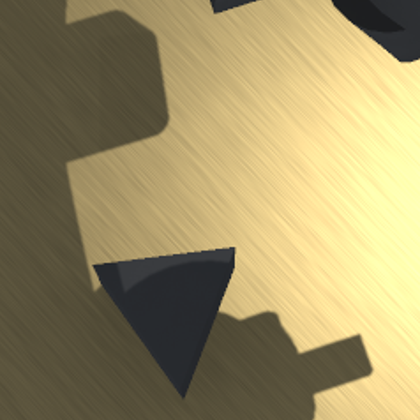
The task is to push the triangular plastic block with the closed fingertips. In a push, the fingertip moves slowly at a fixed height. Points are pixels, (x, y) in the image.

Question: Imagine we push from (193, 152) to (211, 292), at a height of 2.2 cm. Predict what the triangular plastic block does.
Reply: It slides, and turns clockwise by about 30° (seen from above).
